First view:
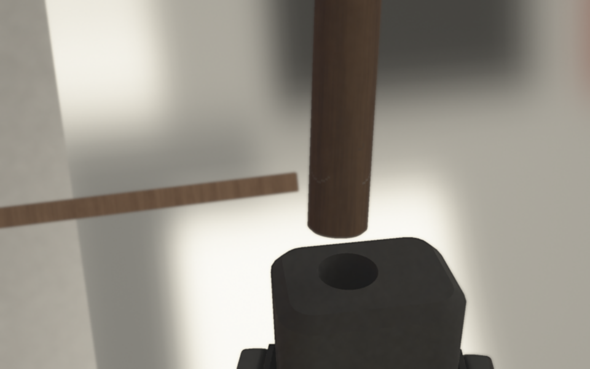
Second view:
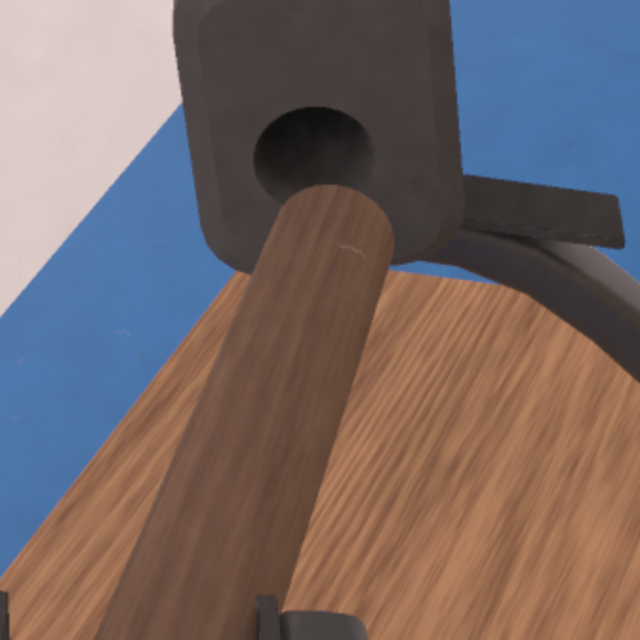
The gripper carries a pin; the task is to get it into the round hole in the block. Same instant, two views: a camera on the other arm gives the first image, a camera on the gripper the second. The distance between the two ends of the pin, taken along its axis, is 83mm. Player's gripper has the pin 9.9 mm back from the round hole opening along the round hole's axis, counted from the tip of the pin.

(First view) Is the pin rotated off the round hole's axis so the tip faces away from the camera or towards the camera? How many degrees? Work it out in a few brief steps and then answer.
If it were straight, the pin would be seen about 57° from end-on
It's seen about 70° from end-on
Its tail end leans 70 - 57 = 13° away from the camera, so its tip points towards the camera
Answer: 13 deg towards

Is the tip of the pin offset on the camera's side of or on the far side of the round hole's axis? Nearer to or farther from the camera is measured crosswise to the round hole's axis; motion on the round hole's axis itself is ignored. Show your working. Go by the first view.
The first view: tip at [337, 229], round hole at [347, 270]
The second view: tip at [335, 234], round hole at [313, 159]
Let g be the gap along the axis, d the offset away from the first view's camera, and s the offset to the right in the first view
s ≈ -1.9 mm
In the first view it looks 7.0 mm out along the axis: 0.8 g + 0.6 d + 0.01 s = 7.0
In the second view it looks 1.1 mm across the axis (right is positive): -0.98 d + 0.19 s = 1.1
Solving: g = 9.9 mm, d = -1.5 mm
Answer: Camera's side

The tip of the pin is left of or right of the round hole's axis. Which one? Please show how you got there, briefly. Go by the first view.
Tip at [337, 229], round hole at [347, 270]
Gap along the axis ≈ 9.9 mm
Pushed straight in, it lands at [337, 275]
Its miss has a component of 10.7 px left
Scale that way ≈ 5.52 px/mm
Offset = 10.7 / 5.52 = 1.9 mm
Answer: Left

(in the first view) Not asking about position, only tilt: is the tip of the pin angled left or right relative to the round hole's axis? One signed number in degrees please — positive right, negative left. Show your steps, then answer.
Tip at [337, 229]
30 mm back along its center line: [345, 53]
If it were straight, that would be at [337, 61]
The difference has a component of 7.3 px right
At about 6.46 px/mm, that's 7.3 / 6.46 = 1.1 mm
Its tail end leans asin(1.1 / 30) = 2° that way, so its tip points left
Answer: -2
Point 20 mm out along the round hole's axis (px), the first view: [349, 174]
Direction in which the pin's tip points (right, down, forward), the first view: [-0.03, 0.96, 0.27]
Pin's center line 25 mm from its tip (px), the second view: [279, 383]
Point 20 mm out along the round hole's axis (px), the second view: [326, 277]
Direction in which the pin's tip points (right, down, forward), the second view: [0.34, -0.40, 0.85]
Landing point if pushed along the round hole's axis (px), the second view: [328, 178]
